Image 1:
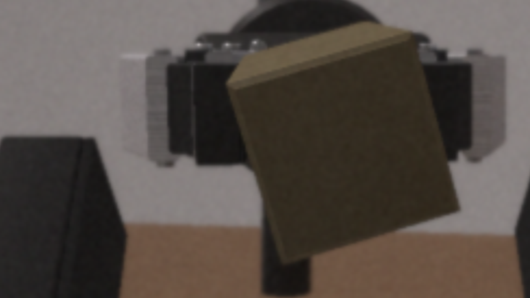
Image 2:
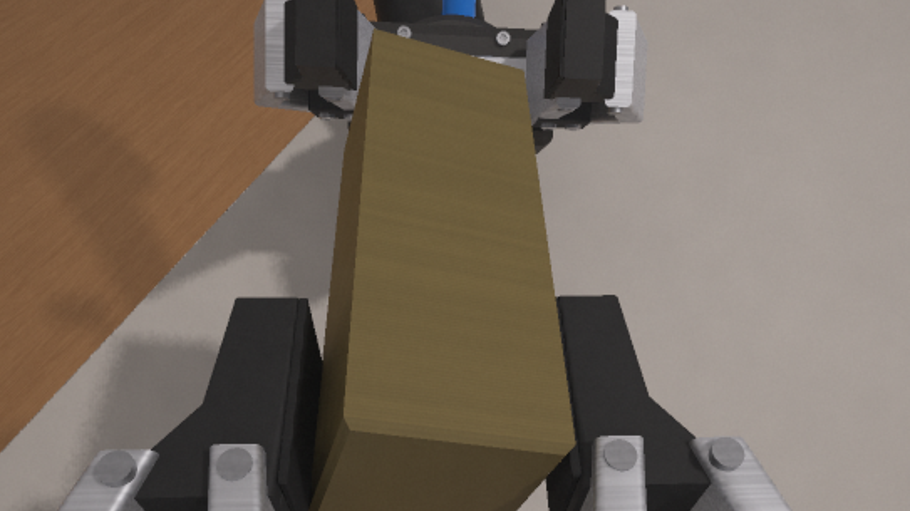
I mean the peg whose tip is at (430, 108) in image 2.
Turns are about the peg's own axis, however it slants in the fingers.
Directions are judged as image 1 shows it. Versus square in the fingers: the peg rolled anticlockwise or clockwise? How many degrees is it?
16° anticlockwise

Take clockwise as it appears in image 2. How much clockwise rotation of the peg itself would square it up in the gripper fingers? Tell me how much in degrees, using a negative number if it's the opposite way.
-16

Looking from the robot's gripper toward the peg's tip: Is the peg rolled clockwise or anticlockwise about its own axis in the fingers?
Clockwise

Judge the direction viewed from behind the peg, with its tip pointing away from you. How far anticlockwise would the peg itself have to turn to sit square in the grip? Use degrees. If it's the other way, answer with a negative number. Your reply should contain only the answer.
16
